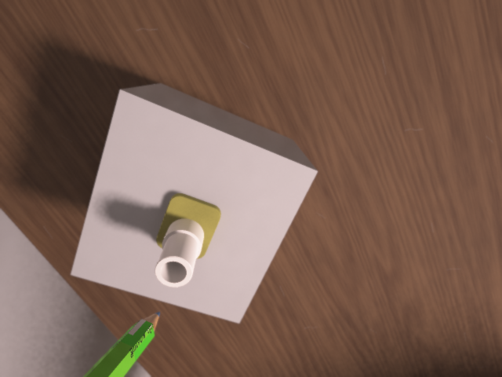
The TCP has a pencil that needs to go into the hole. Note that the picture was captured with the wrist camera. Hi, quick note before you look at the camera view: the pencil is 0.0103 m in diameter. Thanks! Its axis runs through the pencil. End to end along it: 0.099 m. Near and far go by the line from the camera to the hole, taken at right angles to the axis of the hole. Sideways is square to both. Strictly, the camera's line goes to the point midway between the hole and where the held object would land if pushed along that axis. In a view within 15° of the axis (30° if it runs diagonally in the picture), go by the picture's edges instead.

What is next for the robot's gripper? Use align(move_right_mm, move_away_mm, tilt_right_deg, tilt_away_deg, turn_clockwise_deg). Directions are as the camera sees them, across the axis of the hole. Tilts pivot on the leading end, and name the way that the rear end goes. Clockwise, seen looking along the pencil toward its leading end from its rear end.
align(0.7, -4.8, 11, 19, 0)
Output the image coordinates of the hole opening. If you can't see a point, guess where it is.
[173, 272]
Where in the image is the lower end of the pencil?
[158, 312]
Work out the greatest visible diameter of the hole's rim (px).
26
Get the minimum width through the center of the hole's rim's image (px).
21
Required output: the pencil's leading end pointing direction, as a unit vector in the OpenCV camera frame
[0.02, 0.00, 1.00]
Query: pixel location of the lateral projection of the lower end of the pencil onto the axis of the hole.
[162, 305]
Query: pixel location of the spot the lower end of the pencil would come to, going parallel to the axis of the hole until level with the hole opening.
[170, 278]
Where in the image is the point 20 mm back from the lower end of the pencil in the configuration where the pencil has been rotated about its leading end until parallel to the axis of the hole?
[147, 347]
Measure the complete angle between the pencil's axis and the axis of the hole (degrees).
22
